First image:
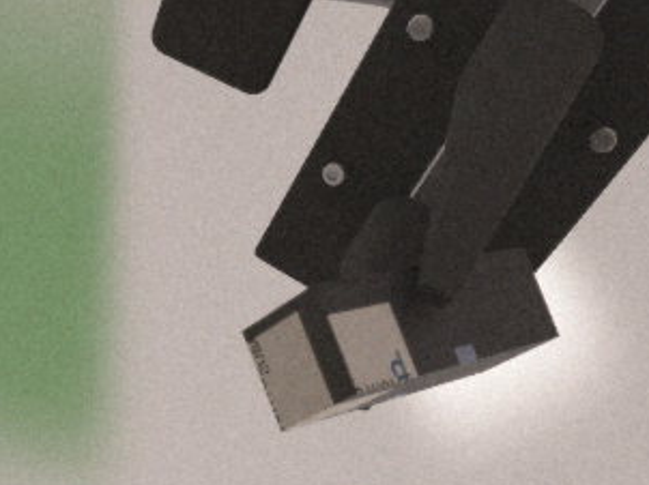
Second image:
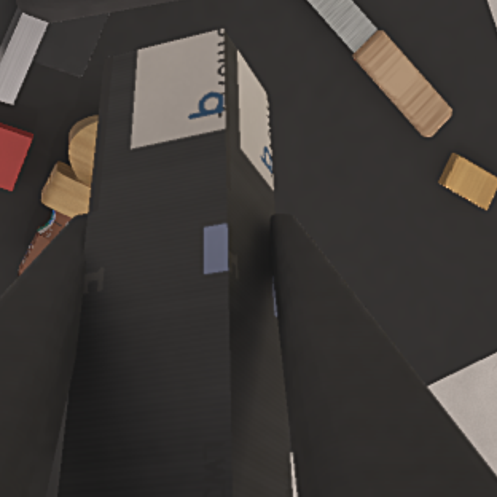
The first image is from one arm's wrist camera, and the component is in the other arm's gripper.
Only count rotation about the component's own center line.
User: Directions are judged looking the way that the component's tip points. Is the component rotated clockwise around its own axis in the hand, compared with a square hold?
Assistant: No
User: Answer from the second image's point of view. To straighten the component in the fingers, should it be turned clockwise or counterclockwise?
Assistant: Clockwise
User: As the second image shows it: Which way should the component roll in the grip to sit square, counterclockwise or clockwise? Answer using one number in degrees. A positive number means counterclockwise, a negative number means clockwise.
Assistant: -22
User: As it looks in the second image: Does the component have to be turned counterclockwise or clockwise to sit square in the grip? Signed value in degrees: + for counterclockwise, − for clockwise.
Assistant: -22
